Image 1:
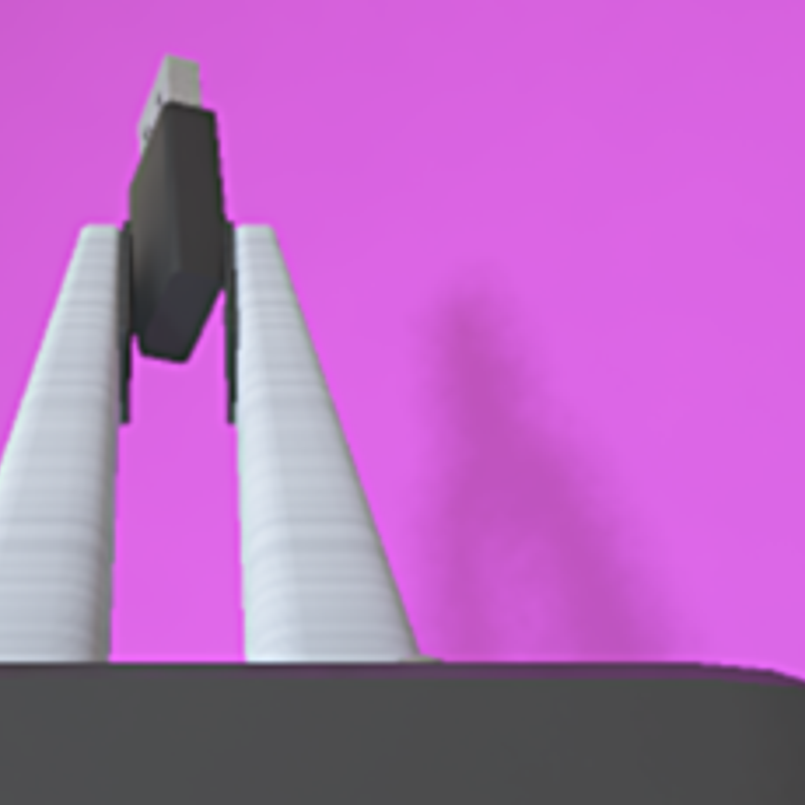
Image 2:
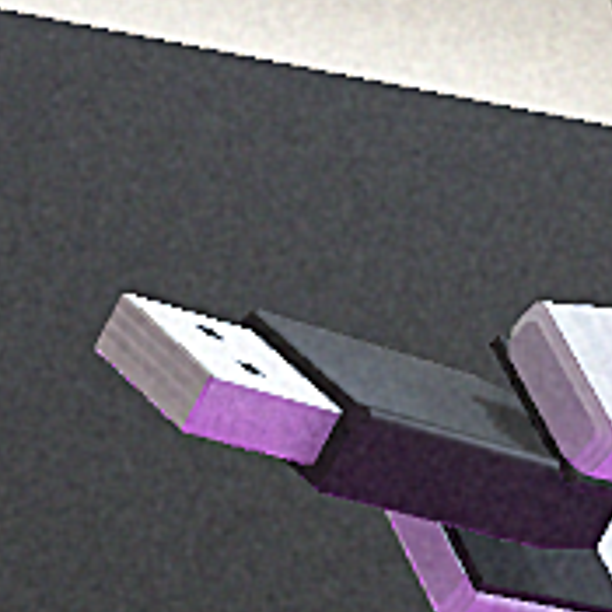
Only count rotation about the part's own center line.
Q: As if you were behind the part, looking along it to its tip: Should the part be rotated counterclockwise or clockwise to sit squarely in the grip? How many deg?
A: 18.0 degrees counterclockwise
